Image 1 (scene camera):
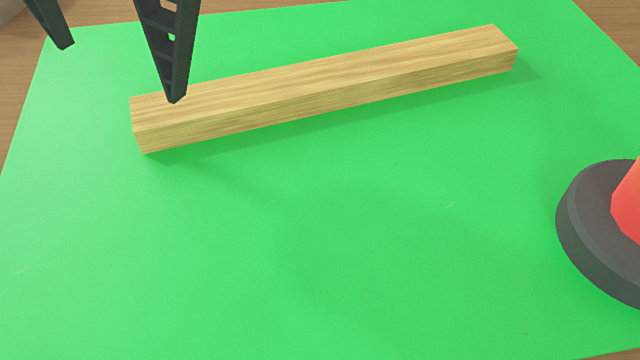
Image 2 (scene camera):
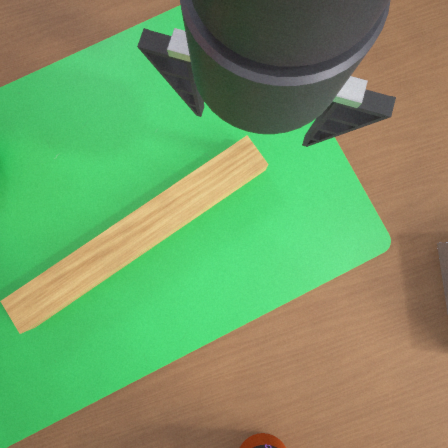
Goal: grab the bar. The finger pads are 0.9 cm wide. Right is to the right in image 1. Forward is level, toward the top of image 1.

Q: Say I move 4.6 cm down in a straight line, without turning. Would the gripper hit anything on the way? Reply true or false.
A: false
